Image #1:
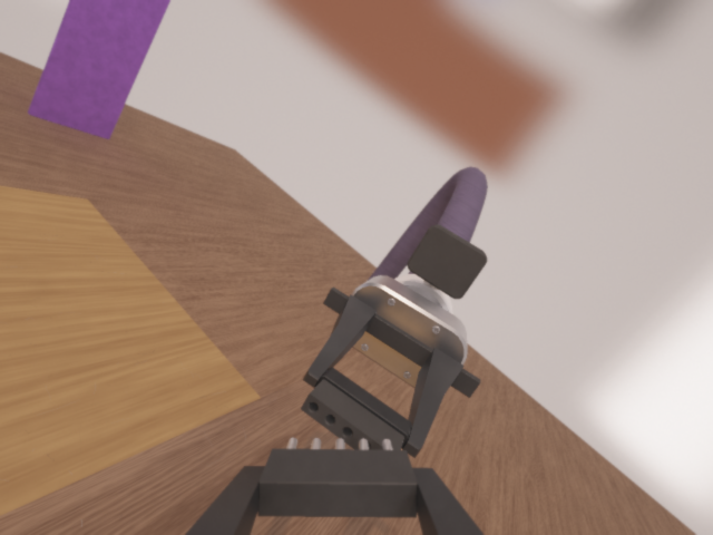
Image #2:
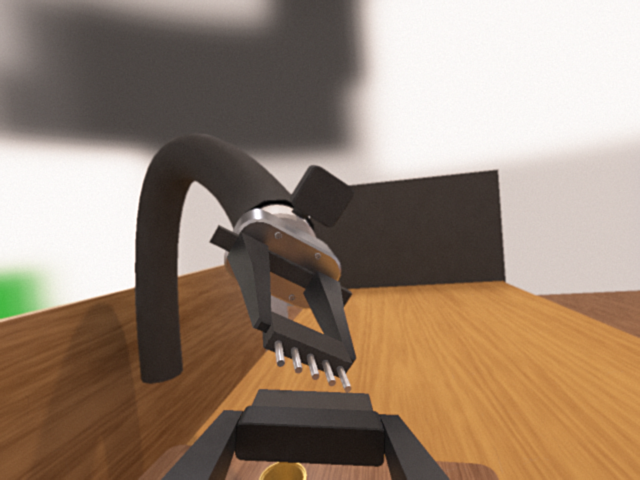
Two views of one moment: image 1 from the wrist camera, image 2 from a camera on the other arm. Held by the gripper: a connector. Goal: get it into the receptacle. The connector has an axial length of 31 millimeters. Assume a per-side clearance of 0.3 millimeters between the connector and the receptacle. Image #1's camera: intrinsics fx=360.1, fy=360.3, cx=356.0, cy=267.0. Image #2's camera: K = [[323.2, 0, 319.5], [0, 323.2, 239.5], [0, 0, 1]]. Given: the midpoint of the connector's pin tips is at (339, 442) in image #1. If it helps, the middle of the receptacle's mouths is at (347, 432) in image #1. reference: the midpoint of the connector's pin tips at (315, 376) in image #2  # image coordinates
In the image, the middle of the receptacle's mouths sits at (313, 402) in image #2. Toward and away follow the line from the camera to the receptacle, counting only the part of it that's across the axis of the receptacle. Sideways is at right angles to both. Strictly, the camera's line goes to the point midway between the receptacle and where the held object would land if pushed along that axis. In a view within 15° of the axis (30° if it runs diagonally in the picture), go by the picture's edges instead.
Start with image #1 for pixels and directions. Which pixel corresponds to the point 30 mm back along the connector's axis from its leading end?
(338, 499)
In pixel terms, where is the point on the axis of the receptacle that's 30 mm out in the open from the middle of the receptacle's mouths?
(314, 487)
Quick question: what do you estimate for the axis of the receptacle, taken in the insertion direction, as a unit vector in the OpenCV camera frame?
[0.30, -0.11, 0.95]
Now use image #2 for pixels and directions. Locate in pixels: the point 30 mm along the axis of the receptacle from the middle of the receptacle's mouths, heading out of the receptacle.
(315, 368)
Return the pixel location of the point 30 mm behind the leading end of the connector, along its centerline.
(303, 335)
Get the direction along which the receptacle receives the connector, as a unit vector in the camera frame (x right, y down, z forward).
[-0.02, 0.01, -1.00]
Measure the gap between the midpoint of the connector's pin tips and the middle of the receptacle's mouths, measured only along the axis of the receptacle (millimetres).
12 mm
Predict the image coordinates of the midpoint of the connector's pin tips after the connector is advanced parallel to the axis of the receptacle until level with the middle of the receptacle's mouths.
(314, 391)
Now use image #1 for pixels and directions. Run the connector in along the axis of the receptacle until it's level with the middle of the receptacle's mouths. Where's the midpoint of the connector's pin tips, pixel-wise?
(351, 424)
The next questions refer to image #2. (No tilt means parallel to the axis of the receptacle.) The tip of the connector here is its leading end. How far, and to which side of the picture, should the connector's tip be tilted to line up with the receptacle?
14° to the left
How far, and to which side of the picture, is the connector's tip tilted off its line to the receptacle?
14° to the right
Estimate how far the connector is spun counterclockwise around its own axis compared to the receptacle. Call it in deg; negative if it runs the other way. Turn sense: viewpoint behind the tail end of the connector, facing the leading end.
28
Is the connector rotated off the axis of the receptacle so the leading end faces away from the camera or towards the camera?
Away
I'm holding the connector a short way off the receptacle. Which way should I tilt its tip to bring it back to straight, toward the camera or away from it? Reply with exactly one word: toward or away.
toward
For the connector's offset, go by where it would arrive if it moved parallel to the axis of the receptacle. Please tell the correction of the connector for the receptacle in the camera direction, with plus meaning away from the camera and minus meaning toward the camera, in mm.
+4 mm
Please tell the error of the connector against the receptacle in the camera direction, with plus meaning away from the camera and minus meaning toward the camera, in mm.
-4 mm
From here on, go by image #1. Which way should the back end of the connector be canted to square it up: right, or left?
It should be canted left.
